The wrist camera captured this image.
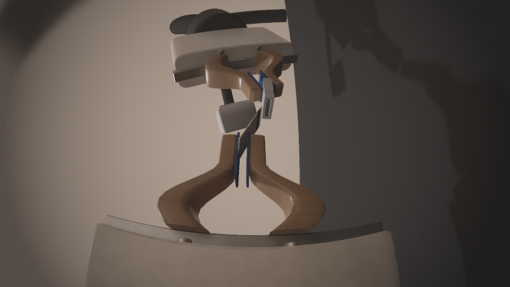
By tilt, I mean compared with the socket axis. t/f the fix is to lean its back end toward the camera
false
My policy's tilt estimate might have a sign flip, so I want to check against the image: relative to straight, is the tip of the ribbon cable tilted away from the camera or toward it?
The tip is tilted away from the camera.
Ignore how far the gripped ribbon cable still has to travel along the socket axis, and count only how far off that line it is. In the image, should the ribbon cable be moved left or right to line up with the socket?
Right
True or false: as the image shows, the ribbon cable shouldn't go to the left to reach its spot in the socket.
True
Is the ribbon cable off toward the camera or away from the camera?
away from the camera
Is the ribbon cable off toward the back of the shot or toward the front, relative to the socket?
Toward the back
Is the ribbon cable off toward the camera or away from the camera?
away from the camera
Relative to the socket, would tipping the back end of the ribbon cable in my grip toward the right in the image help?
Yes
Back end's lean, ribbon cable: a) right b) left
b
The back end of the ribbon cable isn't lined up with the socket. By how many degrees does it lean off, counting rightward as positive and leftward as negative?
-15°
